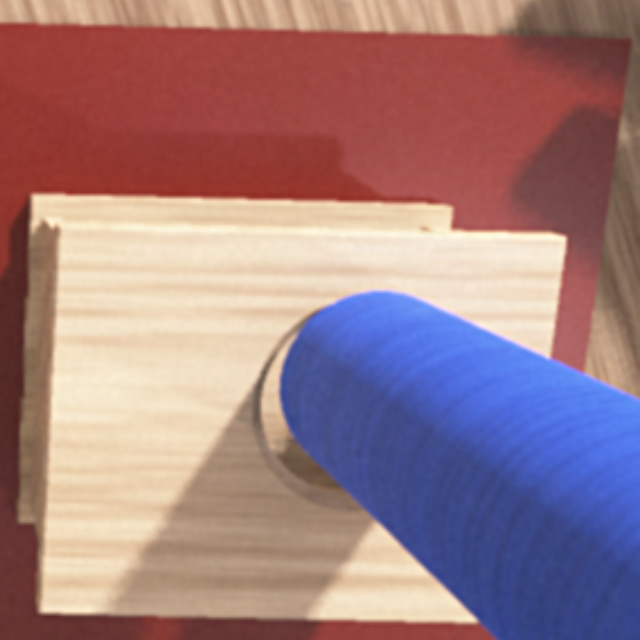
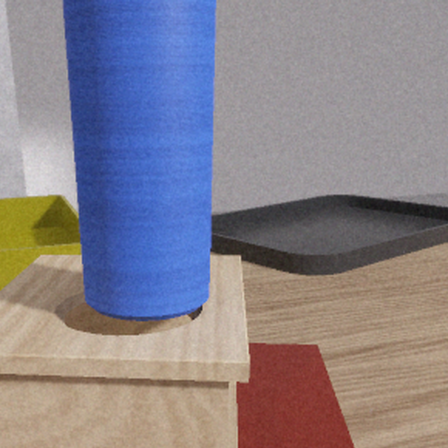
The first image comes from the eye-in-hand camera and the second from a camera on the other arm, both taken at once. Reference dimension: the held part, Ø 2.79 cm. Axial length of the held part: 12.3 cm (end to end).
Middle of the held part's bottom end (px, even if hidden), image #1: [369, 380]
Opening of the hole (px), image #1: [363, 405]

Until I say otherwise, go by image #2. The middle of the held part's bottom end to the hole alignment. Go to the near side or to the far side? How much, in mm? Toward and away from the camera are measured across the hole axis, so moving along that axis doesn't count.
Far side, 0.6 mm

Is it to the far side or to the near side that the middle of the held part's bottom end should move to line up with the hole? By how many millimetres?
Far side, 0.6 mm
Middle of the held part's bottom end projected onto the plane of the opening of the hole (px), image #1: [365, 378]
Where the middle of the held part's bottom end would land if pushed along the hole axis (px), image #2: [147, 307]

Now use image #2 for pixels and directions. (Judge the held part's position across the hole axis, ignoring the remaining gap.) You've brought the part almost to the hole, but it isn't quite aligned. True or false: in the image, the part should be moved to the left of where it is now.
True

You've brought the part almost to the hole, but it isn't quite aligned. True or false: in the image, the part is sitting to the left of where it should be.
False
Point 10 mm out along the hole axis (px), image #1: [390, 426]
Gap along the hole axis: 1.5 mm
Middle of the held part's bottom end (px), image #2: [147, 301]
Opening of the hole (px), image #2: [128, 307]
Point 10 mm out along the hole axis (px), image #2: [126, 264]
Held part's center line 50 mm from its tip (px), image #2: [140, 49]

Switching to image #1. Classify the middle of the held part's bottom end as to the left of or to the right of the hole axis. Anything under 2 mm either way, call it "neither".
neither
